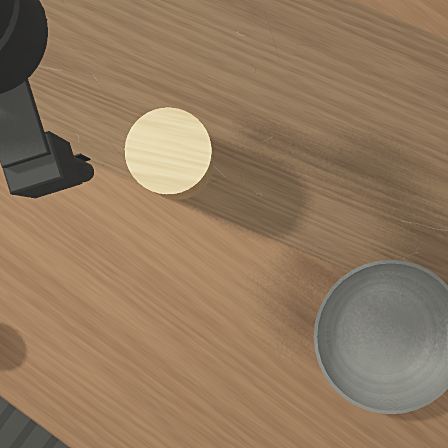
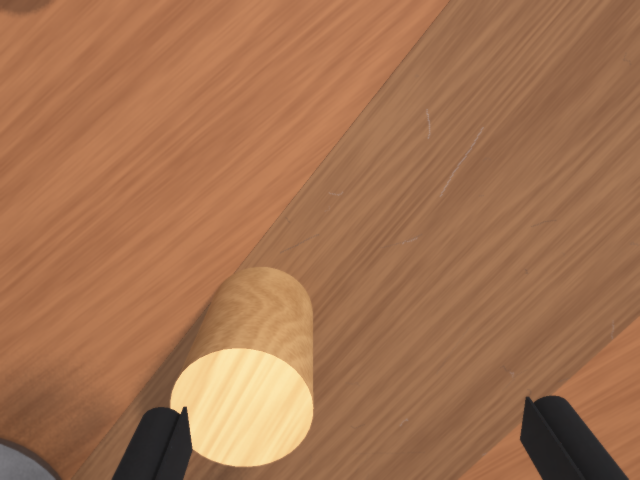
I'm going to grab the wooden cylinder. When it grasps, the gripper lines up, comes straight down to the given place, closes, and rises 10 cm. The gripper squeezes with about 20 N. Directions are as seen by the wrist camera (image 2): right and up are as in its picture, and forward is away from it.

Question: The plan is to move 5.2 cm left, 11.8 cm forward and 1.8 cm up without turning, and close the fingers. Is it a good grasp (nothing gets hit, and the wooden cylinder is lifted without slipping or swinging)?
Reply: No.

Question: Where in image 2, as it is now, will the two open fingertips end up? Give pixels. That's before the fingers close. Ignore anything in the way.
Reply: [152, 305] and [328, 300]

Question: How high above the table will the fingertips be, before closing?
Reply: 4.9 cm

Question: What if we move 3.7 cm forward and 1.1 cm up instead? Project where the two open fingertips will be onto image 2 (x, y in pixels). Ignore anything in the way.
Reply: [218, 355] and [478, 347]

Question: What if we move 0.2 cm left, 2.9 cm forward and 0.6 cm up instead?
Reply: [208, 376] and [481, 369]
